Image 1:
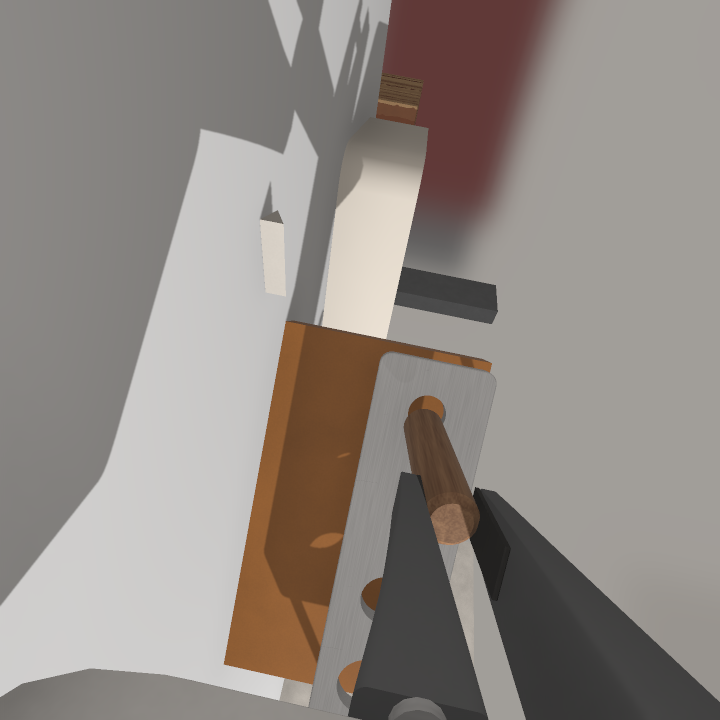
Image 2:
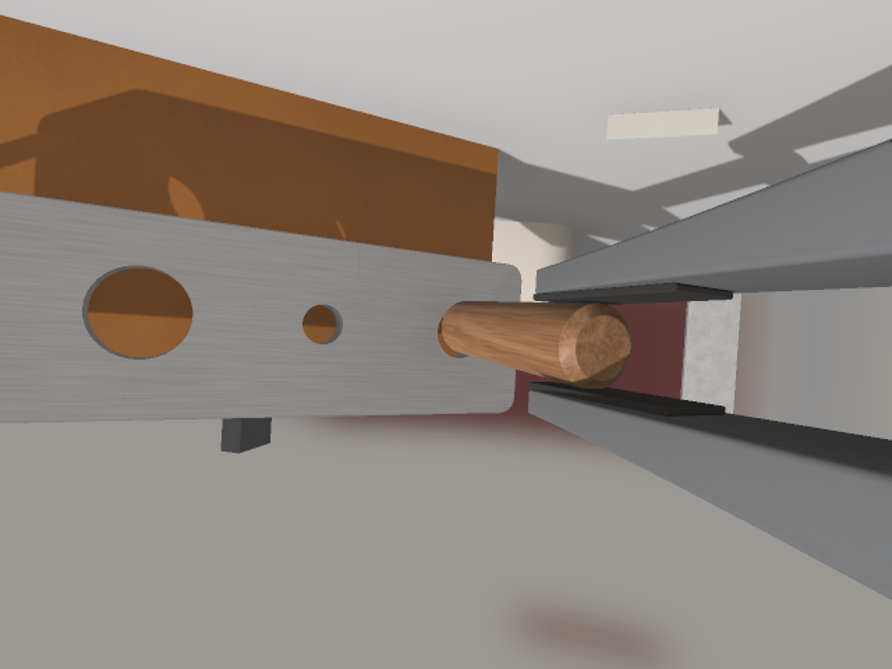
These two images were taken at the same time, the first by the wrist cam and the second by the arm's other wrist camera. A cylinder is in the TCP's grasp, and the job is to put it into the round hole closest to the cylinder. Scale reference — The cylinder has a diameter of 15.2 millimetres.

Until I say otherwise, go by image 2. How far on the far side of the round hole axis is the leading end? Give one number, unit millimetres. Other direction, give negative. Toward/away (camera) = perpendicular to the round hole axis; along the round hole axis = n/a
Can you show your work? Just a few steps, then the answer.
Image 2: leading end at (463, 326), round hole at (460, 333)
Image 1: leading end at (422, 425), round hole at (426, 414)
Let g be the gap along the axis, d the offset away from image 2's camera, and s the offset downward in image 2
s ≈ -1.9 mm
In image 2 it looks 1.0 mm out along the axis: 0.47 g + 0.88 d + 0.01 s = 1.0
In image 1 it looks 3.3 mm out along the axis: 0.24 g - 0.8 d + 0.56 s = 3.3
Solving: g = 7.9 mm, d = -3.1 mm
Answer: -3.1

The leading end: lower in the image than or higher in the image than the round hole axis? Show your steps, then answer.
Leading end at (463, 326), round hole at (460, 333)
Gap along the axis ≈ 7.9 mm
Pushed straight in, it lands at (451, 326)
Its miss has a component of 6.3 px up in the image
Scale that way ≈ 3.27 px/mm
Offset = 6.3 / 3.27 = 1.9 mm
Answer: Higher

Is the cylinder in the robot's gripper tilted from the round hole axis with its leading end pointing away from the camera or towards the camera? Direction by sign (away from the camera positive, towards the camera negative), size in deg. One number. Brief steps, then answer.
Leading end at (463, 326)
50 mm back along its center line: (555, 340)
If it were straight, that would be at (582, 330)
The difference has a component of 24.5 px towards the camera
At about 3.89 px/mm, that's 24.5 / 3.89 = 6.3 mm
Its back end leans asin(6.3 / 50) = 7° that way, so its leading end points away from the camera
Answer: 7

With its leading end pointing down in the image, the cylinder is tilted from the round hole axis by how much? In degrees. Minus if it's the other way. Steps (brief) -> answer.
Leading end at (463, 326)
50 mm back along its center line: (555, 340)
If it were straight, that would be at (582, 330)
The difference has a component of 11.2 px down in the image
At about 4.98 px/mm, that's 11.2 / 4.98 = 2.2 mm
Its back end leans asin(2.2 / 50) = 3° that way, so its leading end points up in the image
Answer: -3
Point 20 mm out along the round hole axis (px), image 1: (432, 426)
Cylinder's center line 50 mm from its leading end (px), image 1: (442, 491)
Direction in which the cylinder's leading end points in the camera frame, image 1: [0.03, -0.23, 0.97]
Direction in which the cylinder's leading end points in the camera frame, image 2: [-0.35, -0.08, 0.93]
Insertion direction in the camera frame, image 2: [-0.46, -0.04, 0.88]
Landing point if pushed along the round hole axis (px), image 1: (420, 420)
